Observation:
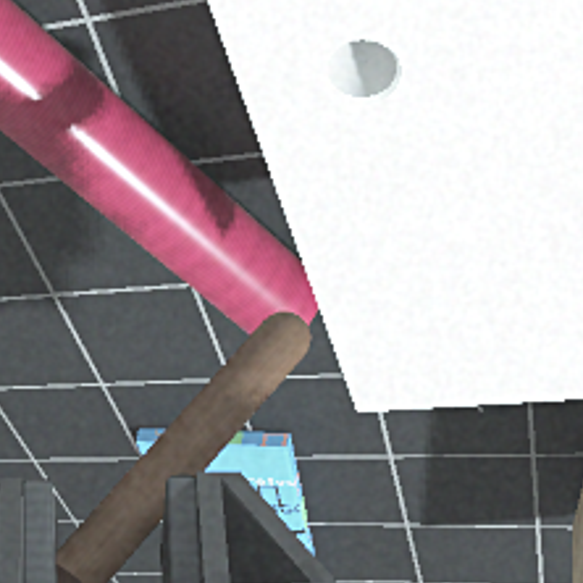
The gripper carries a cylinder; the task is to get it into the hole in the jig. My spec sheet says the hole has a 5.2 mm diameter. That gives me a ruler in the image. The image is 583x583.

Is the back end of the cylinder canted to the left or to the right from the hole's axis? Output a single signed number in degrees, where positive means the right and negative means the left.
-25

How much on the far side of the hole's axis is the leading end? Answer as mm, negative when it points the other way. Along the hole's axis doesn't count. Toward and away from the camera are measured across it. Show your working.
Leading end at (298, 322), hole at (361, 73)
Gap along the axis ≈ 5.3 mm
Pushed straight in, it lands at (306, 277)
Its miss has a component of 207.8 px further from the camera
Scale that way ≈ 8.96 px/mm
Offset = 207.8 / 8.96 = 23.2 mm
=> 23.2

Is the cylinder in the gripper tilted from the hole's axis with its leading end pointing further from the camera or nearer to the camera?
Further
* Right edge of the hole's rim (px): (395, 76)
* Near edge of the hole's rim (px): (366, 43)
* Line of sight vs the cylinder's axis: 54°
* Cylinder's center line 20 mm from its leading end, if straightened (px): (263, 508)
